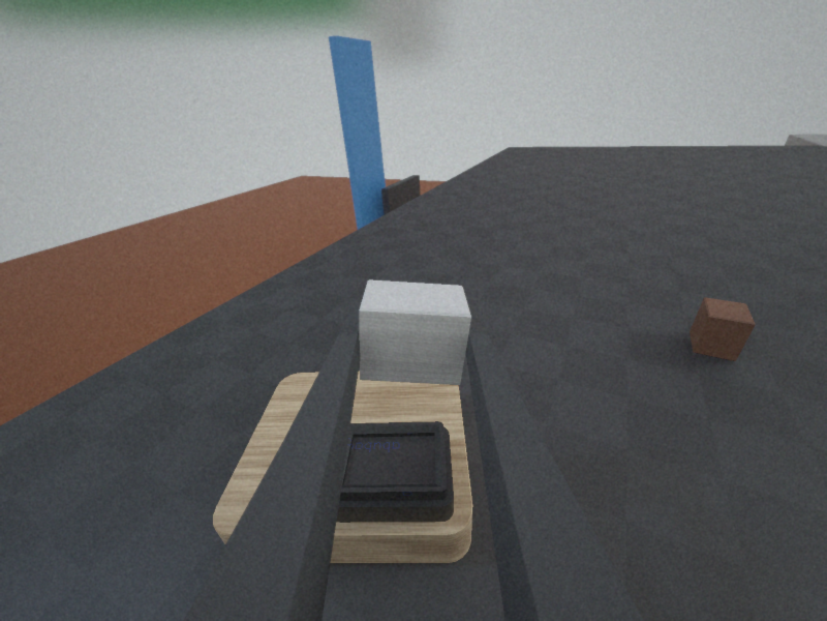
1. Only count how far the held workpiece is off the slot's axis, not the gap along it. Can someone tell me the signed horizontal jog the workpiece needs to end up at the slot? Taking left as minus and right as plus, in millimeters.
-9.8 mm
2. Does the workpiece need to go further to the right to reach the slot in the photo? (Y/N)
N
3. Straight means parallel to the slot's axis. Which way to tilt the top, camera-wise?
Toward the camera.
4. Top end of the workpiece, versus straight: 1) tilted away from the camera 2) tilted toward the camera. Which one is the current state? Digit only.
1
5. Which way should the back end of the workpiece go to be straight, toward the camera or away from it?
Toward the camera, by 2°.
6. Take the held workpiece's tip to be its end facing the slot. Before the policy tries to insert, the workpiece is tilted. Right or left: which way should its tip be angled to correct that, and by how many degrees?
Right, 8 degrees
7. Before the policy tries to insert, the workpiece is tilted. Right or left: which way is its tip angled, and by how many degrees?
Left, 8 degrees
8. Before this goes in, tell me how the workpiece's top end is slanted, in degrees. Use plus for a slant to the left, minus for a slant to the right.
-8°
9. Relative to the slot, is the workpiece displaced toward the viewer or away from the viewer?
Away from the viewer
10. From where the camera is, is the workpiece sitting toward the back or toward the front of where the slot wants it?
back
